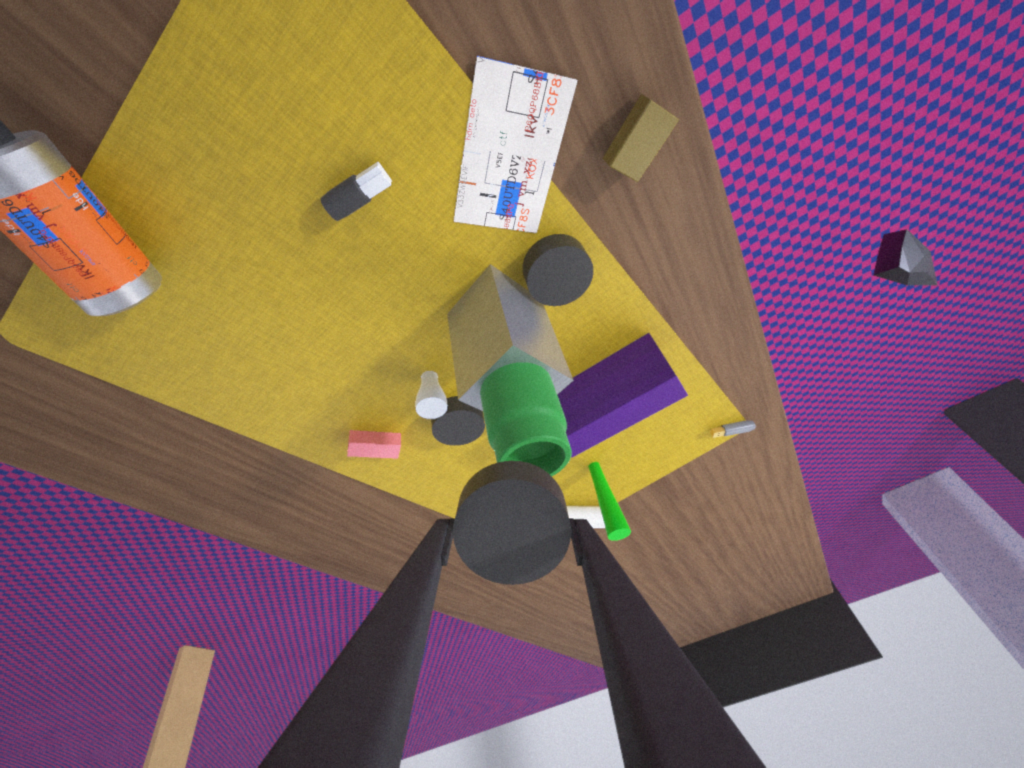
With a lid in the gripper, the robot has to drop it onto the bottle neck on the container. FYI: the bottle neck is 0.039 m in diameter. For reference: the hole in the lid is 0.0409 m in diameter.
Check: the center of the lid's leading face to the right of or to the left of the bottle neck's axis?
left
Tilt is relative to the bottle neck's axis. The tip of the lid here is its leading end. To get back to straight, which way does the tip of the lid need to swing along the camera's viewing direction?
Toward the camera
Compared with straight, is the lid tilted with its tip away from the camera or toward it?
It's tilted with its tip away from the camera.
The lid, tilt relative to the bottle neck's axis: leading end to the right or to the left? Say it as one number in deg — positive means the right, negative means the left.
4.4
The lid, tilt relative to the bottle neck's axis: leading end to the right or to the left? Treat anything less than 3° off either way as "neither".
right
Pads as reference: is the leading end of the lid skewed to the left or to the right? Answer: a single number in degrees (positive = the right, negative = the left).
0.0
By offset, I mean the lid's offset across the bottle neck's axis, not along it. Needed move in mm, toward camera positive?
-23 mm
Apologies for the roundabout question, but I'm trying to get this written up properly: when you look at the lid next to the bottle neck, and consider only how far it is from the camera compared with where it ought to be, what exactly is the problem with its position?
It's too close to the camera
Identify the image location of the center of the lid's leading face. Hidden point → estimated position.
(512,510)
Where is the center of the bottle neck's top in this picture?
(535,461)
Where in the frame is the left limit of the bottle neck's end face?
(499,469)
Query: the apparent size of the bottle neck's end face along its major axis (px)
73 px
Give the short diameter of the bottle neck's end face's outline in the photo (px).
42 px
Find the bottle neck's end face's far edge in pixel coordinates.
(538,481)
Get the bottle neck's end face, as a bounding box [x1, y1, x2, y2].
[499, 438, 570, 482]
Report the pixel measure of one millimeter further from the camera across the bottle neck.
1.1
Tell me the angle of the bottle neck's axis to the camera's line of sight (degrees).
55.1°
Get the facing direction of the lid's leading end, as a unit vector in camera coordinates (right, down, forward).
[0.00, -0.25, 0.97]
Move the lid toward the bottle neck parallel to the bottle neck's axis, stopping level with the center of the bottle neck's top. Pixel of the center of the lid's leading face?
(498,441)
